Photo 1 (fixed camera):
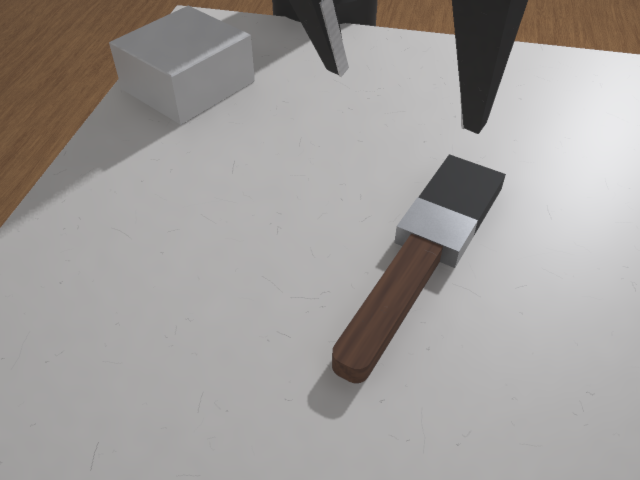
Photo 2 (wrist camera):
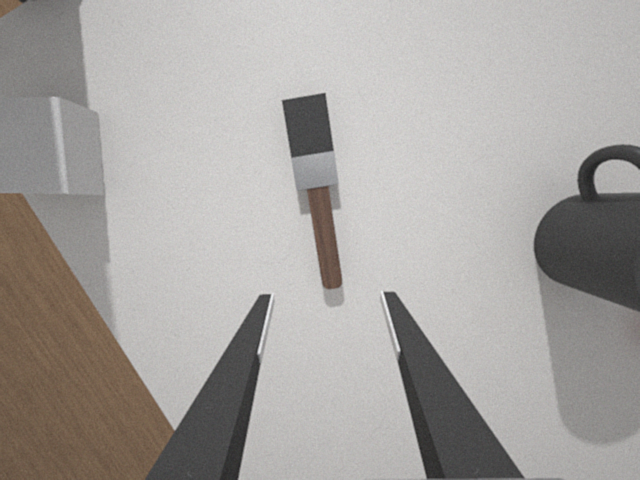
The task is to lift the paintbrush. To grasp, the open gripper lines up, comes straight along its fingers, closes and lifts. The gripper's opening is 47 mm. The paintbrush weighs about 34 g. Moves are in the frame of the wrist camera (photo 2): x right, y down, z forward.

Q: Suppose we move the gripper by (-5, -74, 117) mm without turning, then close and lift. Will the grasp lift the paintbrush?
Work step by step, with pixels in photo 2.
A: Open fingertips: (290, 182) and (345, 180)
Their height above the table: 3 mm
Way in: clear.
The fingers overlap it by 12 mm from their tips.
Width at the pads: 35 mm
Once gripped, the pads press on it head-on.
Weight: about 34 g
Center of mass: (317, 184)
The pads can hold that.
Answer: Yes

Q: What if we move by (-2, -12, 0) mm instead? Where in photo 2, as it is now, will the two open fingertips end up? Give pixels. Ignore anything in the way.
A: (269, 270) and (375, 268)

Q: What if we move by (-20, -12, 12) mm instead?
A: (237, 268) and (333, 266)
